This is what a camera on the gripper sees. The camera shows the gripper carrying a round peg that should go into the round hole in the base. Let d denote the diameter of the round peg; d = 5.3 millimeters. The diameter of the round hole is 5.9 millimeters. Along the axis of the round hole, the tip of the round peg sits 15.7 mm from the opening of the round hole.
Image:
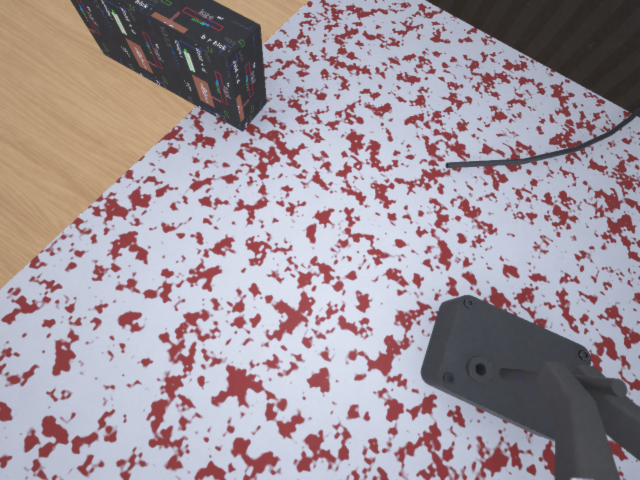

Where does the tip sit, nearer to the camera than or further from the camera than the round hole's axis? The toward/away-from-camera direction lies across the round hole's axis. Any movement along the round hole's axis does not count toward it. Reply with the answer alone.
Further
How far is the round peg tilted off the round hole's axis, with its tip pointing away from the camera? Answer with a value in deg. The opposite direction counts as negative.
0
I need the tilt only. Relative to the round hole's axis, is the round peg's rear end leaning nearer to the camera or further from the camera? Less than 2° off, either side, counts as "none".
none
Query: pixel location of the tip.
(504, 373)
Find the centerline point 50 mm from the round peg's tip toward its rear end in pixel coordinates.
(601, 385)
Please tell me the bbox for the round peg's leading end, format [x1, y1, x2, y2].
[499, 368, 509, 379]
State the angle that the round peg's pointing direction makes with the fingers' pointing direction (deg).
45°
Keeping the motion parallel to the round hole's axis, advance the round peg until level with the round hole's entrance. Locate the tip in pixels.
(485, 371)
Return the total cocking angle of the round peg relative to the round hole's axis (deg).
0°
